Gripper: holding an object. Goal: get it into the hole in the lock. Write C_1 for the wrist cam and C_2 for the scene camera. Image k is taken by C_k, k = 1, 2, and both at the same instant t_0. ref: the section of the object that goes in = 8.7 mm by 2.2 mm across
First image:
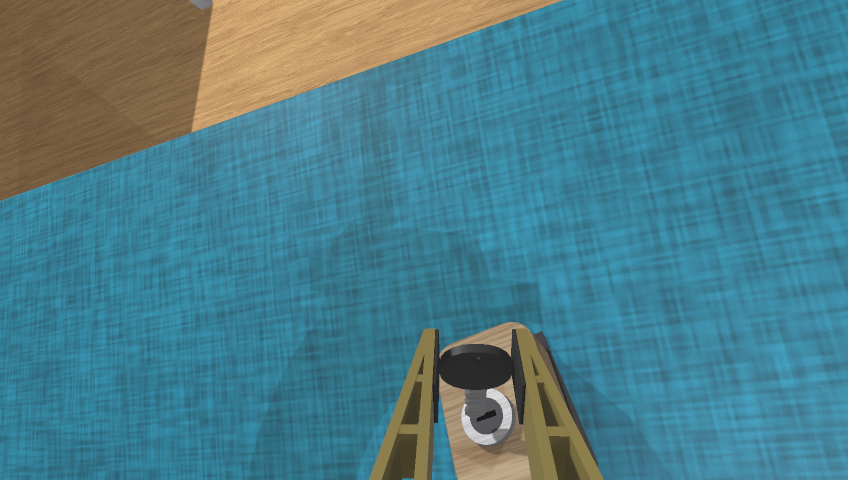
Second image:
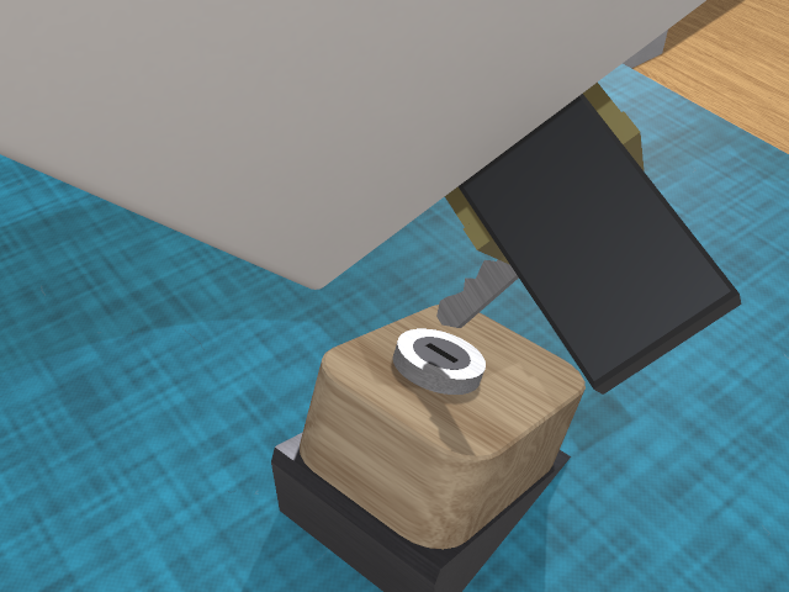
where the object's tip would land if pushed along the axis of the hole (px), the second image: (432, 349)
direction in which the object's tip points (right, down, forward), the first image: [0.06, 0.71, 0.70]
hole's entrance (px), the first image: (486, 415)
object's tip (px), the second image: (441, 320)
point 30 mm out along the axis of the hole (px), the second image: (478, 243)
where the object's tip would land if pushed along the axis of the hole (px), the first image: (481, 419)
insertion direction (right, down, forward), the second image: [-0.25, 0.86, 0.44]
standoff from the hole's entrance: 8 mm
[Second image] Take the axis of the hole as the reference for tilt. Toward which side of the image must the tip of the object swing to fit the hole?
Right
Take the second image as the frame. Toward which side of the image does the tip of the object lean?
Left
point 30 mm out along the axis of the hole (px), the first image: (456, 399)
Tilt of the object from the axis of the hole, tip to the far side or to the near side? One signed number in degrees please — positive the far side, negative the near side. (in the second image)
4
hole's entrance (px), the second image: (441, 352)
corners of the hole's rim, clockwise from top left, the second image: (424, 345), (430, 343), (459, 360), (453, 363)
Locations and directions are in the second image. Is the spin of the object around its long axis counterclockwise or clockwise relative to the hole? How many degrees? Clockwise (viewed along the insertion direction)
clockwise, 10°
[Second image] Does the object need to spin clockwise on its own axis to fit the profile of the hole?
no
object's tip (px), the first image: (473, 415)
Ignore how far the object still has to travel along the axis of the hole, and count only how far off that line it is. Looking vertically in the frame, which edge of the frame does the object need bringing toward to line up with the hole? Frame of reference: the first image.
The top edge
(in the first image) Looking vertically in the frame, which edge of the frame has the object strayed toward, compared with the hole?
The bottom edge
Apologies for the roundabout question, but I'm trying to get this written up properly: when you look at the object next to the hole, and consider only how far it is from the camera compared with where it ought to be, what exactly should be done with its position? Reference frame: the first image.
Move it closer to the camera
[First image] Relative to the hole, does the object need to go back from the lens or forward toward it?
Forward toward the lens, 1 mm.
